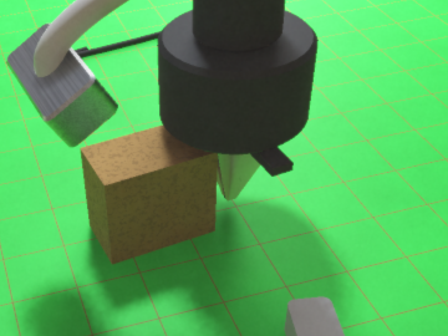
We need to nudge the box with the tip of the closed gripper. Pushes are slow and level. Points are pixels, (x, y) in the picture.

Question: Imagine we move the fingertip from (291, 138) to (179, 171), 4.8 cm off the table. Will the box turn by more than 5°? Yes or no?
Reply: Yes
